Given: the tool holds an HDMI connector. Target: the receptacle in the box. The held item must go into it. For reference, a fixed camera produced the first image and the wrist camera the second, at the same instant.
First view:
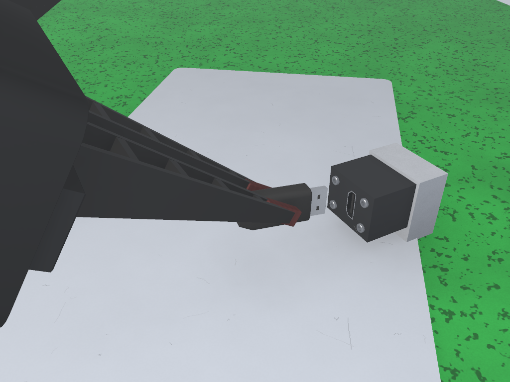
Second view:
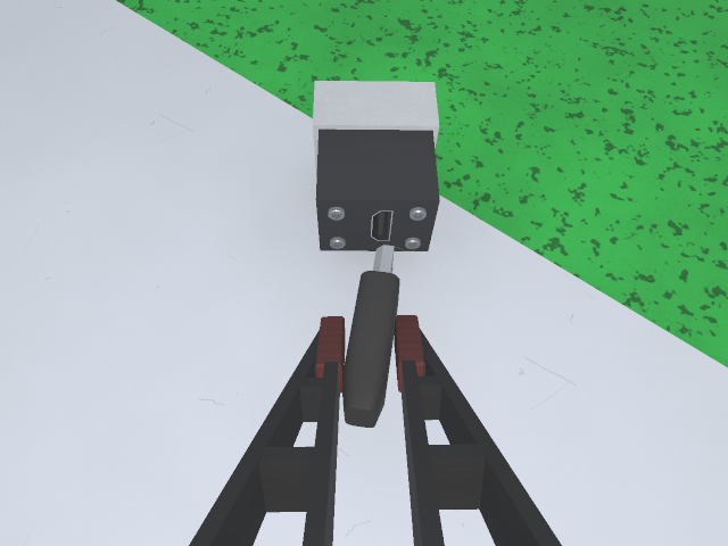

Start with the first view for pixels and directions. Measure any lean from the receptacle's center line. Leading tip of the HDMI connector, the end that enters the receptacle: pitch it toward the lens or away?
Away
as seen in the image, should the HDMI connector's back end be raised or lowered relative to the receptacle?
it should be lowered.
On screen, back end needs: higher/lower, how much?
Lower, 8°
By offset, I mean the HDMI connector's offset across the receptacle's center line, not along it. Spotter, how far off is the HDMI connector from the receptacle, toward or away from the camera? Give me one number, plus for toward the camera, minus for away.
+5.9 mm
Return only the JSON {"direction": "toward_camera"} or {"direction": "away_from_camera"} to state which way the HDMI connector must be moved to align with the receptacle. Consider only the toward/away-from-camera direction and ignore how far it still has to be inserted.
{"direction": "away_from_camera"}
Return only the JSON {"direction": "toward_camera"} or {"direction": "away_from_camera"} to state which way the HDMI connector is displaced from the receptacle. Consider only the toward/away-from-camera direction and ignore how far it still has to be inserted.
{"direction": "toward_camera"}
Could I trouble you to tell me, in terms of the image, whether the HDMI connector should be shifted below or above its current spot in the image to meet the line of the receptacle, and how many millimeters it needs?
Below, 6.6 mm
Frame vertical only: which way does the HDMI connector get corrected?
Toward the bottom
